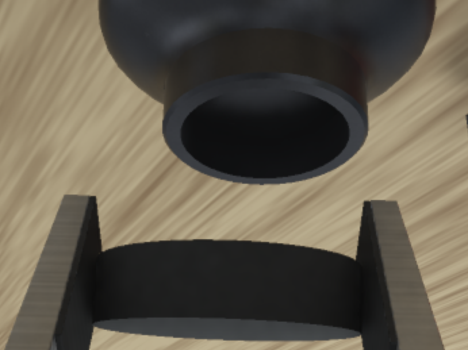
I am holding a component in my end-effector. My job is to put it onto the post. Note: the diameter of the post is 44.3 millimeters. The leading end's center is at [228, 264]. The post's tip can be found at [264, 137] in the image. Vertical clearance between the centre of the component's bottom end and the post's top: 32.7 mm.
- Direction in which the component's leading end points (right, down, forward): [0.04, -0.98, 0.20]
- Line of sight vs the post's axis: 58°
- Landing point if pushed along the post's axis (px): [231, 119]
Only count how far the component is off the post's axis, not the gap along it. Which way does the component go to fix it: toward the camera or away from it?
Away from the camera, 6.8 mm.
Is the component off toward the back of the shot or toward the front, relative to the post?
Toward the front
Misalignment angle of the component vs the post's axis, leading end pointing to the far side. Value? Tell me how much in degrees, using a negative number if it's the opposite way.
-14
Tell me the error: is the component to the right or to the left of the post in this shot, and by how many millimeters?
To the left, 7.0 millimeters
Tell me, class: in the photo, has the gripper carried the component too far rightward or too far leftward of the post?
It has carried it too far leftward.
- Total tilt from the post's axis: 14°
